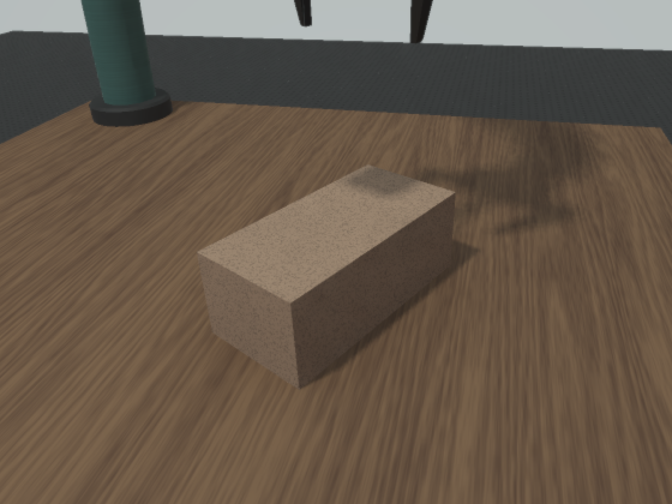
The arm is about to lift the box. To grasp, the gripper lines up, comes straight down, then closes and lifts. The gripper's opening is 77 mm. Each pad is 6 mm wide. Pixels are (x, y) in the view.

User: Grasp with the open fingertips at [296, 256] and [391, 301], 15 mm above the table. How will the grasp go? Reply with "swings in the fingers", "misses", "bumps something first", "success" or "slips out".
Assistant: success
